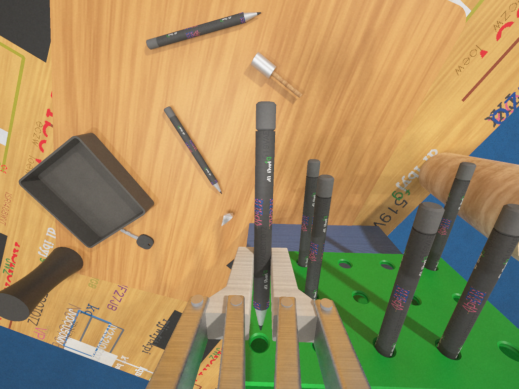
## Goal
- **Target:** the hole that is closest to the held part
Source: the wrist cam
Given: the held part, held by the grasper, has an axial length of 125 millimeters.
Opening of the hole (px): (259, 342)
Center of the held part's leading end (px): (260, 329)
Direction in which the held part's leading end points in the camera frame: [-0.02, 0.97, 0.25]
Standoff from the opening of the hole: 9.0 mm
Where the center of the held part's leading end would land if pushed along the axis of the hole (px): (260, 340)

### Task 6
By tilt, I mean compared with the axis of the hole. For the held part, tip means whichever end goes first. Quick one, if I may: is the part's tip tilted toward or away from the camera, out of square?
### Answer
Toward
